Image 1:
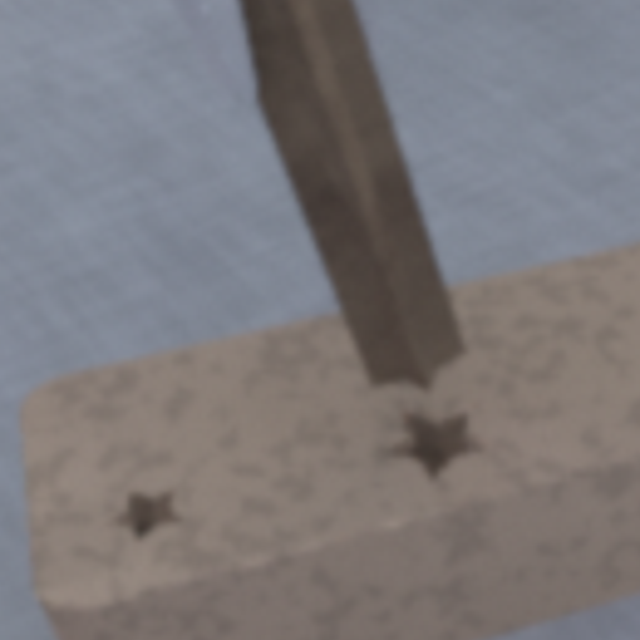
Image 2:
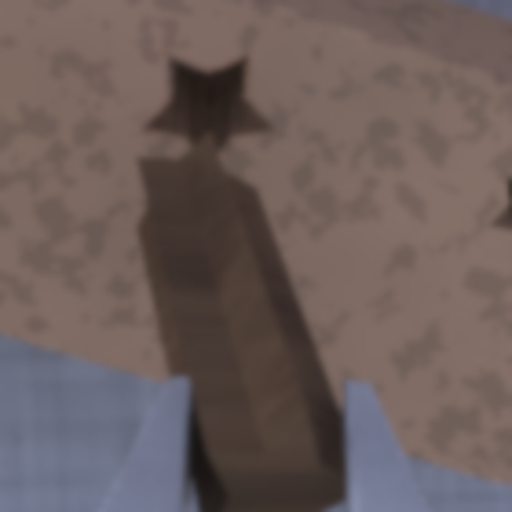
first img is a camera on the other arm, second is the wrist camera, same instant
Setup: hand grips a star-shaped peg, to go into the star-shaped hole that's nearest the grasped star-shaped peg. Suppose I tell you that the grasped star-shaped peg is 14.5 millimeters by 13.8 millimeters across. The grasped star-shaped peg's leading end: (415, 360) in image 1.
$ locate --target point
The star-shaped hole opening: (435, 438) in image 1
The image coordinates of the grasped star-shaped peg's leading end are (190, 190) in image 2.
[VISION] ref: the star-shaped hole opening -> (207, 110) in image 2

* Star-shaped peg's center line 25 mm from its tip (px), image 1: (365, 221)
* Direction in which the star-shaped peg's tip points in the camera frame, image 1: [0.15, 0.68, 0.72]
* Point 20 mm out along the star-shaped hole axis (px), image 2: (205, 171)
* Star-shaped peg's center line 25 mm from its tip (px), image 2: (219, 289)
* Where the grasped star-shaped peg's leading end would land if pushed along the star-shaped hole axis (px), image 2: (192, 160)
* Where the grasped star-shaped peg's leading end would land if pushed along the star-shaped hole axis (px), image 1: (423, 411)
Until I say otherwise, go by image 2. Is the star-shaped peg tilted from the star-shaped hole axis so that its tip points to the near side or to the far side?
Near side
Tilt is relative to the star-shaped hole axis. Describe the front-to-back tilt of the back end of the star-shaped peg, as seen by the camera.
Leaning away from the camera
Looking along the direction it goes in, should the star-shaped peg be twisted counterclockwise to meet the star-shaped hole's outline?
No.
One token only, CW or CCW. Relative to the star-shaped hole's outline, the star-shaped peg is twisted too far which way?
CCW
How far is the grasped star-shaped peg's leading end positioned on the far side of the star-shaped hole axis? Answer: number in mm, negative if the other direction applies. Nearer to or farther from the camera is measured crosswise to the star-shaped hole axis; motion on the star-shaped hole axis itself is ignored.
6.3
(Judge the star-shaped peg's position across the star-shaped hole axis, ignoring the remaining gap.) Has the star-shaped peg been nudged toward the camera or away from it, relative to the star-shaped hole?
Away from it
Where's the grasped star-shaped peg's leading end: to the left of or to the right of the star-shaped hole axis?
Left
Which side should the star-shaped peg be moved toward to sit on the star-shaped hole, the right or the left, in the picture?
right
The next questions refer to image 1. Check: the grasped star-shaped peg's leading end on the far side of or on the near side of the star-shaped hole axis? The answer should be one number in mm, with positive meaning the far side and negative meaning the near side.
6.4
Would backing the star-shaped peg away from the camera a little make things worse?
Yes
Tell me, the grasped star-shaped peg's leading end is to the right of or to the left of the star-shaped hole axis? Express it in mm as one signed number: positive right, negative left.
-1.2
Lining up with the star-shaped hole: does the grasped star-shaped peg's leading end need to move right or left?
Right
